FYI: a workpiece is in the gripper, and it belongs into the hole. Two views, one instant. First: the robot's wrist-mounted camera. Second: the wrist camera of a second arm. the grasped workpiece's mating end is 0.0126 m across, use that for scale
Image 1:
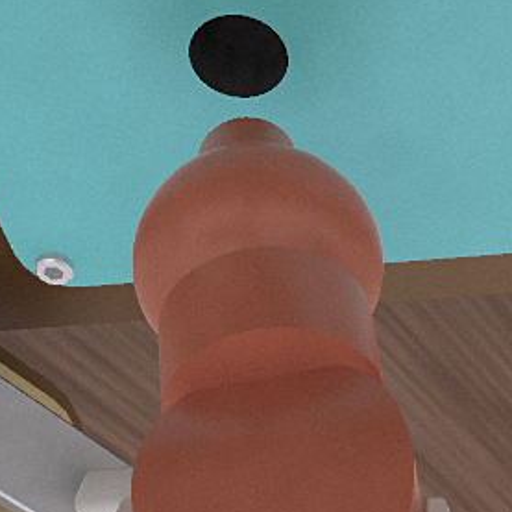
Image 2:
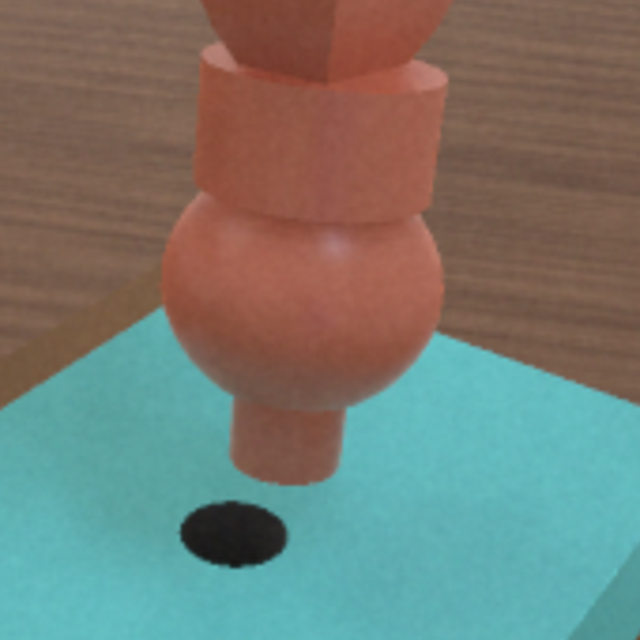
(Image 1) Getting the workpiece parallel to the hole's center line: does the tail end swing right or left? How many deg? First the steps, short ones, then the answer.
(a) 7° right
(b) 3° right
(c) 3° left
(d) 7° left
Tip at (246, 156)
50 mm back along its center line: (279, 455)
If it were straight, that would be at (218, 480)
The difference has a component of 57.3 px right
At about 9.41 px/mm, that's 57.3 / 9.41 = 6.1 mm
Its tail end leans asin(6.1 / 50) = 7° that way, so its tip points left
Answer: d
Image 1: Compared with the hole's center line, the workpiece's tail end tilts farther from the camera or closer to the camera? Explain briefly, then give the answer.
Tip at (246, 156)
50 mm back along its center line: (279, 455)
If it were straight, that would be at (218, 480)
The difference has a component of 26.2 px closer to the camera
At about 5.28 px/mm, that's 26.2 / 5.28 = 5.0 mm
Its tail end leans asin(5.0 / 50) = 6° that way, so its tip points farther from the camera
Answer: closer
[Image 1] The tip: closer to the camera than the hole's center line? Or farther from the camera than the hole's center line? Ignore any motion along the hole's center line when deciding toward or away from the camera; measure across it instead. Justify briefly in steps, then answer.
Image 1: tip at (246, 156), hole at (238, 57)
Image 2: tip at (284, 461), hole at (234, 533)
Let g be the gap along the axis, d the offset away from image 1's camera, and s the offset to the right in image 1
s ≈ 2.2 mm
In image 1 it looks 11.7 mm out along the axis: 0.62 g + 0.78 d - 0.01 s = 11.7
In image 2 it looks 8.4 mm out along the axis: 0.79 g - 0.45 d + 0.41 s = 8.4
Solving: g = 12.4 mm, d = 5.2 mm
Answer: farther
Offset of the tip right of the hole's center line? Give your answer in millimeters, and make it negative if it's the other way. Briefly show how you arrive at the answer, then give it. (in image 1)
Tip at (246, 156), hole at (238, 57)
Gap along the axis ≈ 12.4 mm
Pushed straight in, it lands at (252, 91)
Its miss has a component of 17.1 px right
Scale that way ≈ 7.7 px/mm
Offset = 17.1 / 7.7 = 2.2 mm
Answer: 2.2
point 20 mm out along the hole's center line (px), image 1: (228, 165)
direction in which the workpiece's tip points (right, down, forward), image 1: [-0.14, -0.80, 0.58]
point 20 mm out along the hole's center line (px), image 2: (242, 389)
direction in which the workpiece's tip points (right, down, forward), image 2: [-0.10, 0.88, 0.47]
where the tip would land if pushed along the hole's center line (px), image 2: (276, 548)
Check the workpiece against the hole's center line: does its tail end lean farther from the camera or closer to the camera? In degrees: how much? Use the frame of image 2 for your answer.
farther, 9°
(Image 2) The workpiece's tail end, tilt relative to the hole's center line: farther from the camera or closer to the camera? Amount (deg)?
farther, 9°
